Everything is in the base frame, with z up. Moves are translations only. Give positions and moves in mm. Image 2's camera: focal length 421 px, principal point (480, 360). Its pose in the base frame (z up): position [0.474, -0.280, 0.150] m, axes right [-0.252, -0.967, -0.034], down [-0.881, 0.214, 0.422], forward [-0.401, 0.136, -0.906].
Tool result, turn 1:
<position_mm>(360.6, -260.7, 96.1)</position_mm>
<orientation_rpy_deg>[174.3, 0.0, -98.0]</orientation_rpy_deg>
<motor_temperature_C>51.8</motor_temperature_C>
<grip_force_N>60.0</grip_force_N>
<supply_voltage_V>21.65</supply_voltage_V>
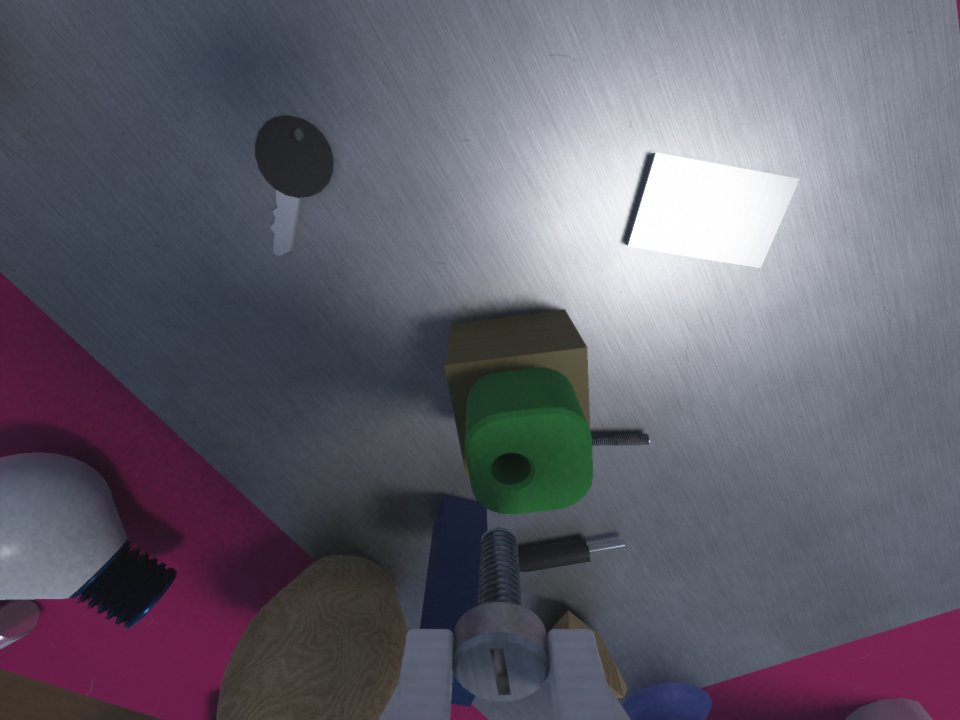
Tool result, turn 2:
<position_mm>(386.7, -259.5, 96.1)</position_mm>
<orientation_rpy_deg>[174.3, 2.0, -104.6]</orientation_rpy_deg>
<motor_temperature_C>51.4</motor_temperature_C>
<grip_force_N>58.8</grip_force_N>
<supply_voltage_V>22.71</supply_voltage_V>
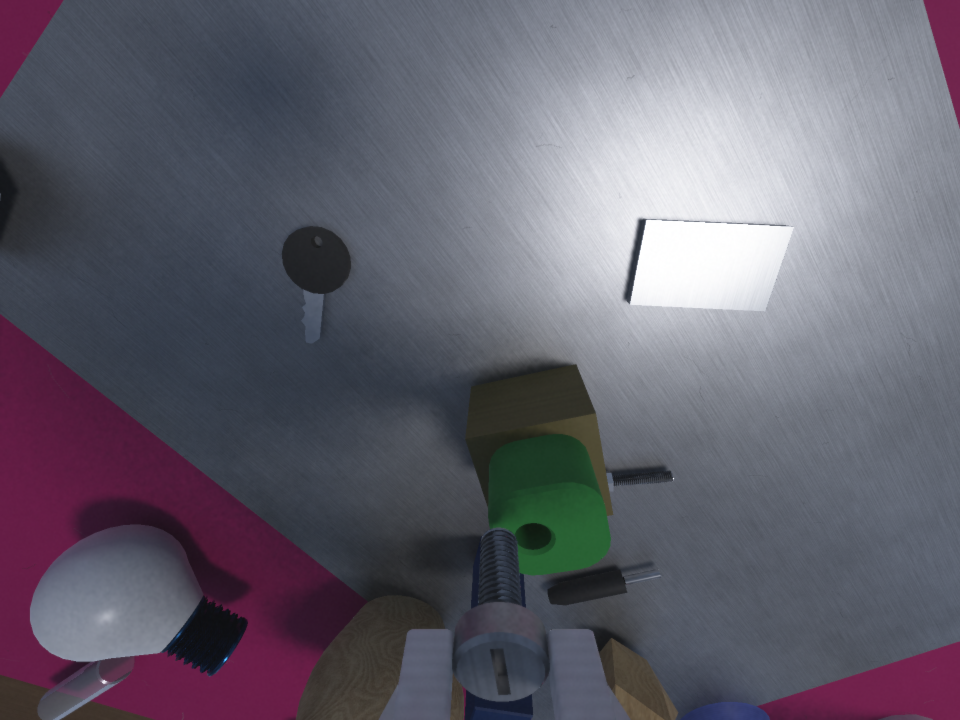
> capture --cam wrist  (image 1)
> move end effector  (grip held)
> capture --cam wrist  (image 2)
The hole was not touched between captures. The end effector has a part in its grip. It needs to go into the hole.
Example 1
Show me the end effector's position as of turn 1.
(360.6, -260.7, 96.1)

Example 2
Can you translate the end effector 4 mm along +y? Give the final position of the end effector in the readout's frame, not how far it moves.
(386.7, -255.5, 96.1)
